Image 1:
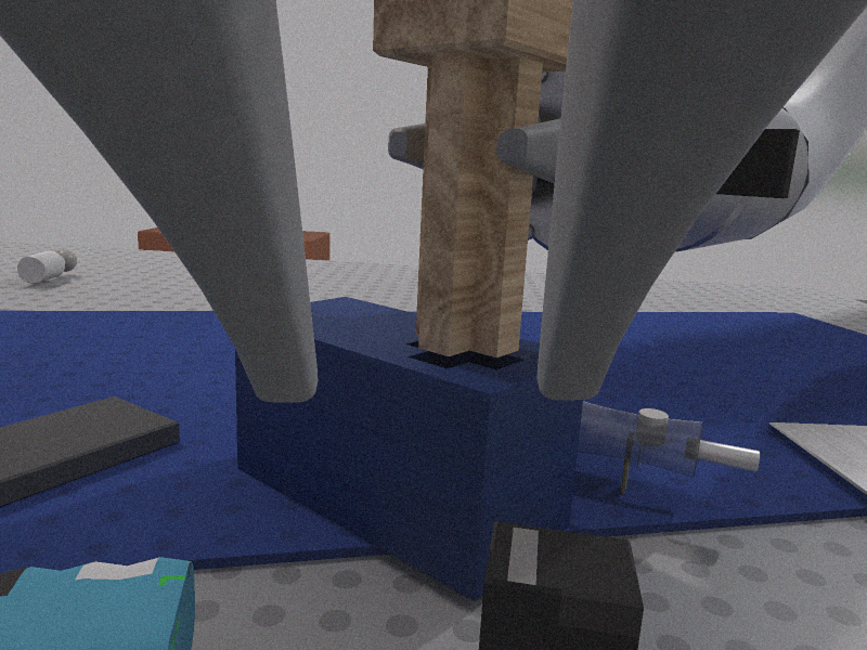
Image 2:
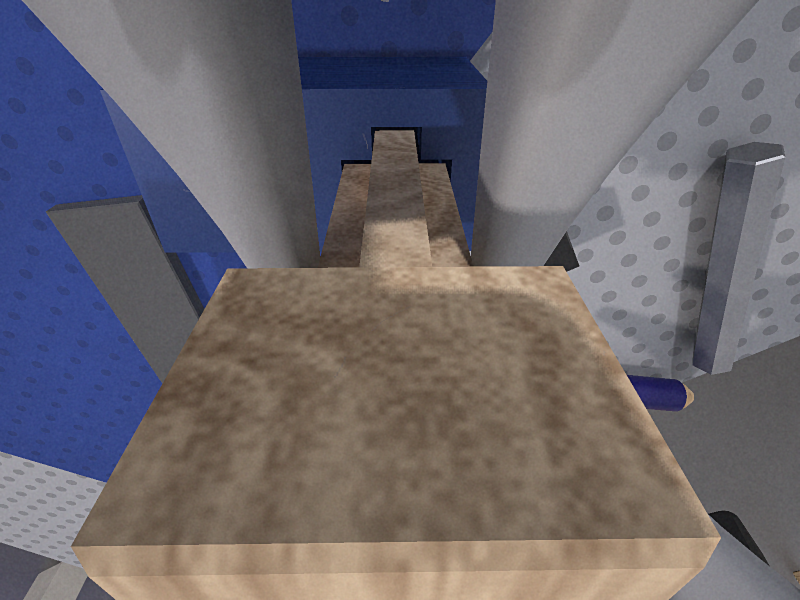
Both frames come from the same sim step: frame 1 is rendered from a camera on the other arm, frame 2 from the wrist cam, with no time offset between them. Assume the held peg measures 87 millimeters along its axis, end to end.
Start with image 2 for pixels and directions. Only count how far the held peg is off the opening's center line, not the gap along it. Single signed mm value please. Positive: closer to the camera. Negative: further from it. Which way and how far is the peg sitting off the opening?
1.1
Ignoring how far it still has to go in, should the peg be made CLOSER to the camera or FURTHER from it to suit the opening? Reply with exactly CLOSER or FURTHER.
FURTHER
